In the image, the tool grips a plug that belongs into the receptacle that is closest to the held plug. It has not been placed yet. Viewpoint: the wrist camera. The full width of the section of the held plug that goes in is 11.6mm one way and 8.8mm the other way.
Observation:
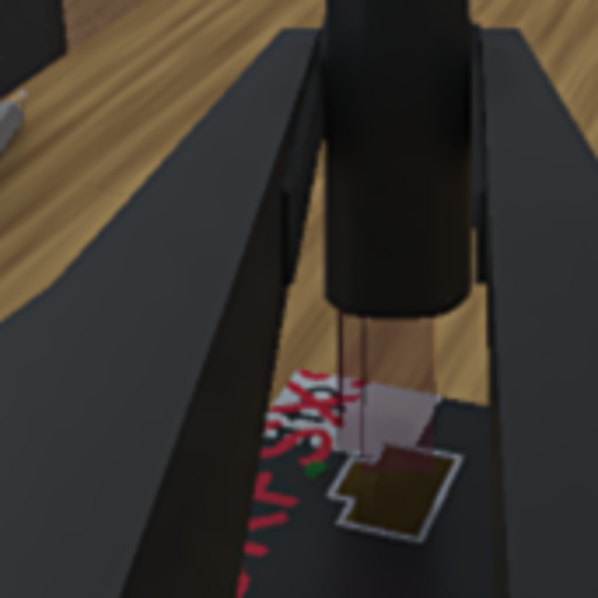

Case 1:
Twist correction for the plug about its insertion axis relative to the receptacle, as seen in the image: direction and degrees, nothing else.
clockwise 16°
